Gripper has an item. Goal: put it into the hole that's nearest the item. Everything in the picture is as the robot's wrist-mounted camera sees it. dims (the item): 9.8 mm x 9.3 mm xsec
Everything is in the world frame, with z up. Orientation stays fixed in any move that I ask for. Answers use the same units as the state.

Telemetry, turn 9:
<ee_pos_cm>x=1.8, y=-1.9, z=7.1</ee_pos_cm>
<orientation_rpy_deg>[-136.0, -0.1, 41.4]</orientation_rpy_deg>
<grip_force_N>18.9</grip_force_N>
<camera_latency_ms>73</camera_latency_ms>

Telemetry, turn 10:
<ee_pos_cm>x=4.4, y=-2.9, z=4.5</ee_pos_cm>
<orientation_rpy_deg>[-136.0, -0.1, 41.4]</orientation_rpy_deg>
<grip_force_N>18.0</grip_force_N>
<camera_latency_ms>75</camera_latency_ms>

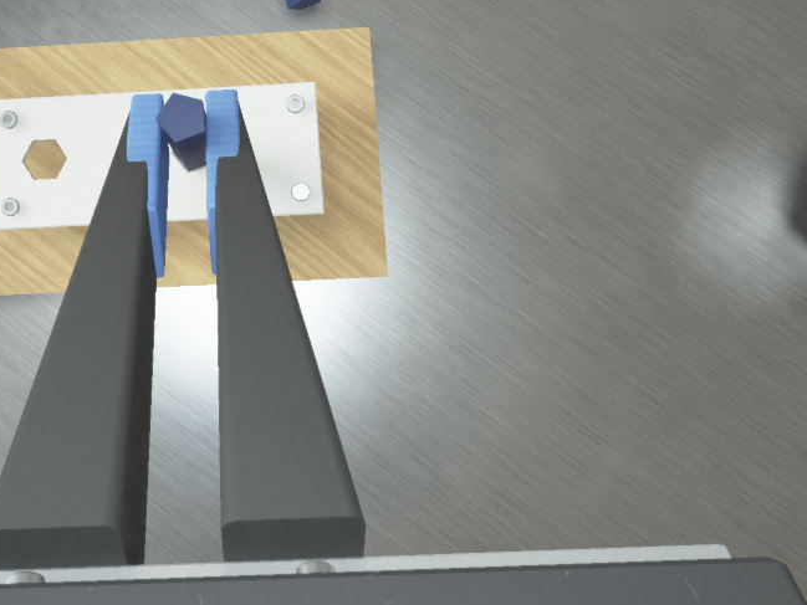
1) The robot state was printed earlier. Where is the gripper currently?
x=4.4, y=-2.9, z=4.5

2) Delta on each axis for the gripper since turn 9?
x=2.6, y=-1.0, z=-2.6

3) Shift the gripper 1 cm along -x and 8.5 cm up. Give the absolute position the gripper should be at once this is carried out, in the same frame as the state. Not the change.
x=3.4, y=-2.9, z=13.0
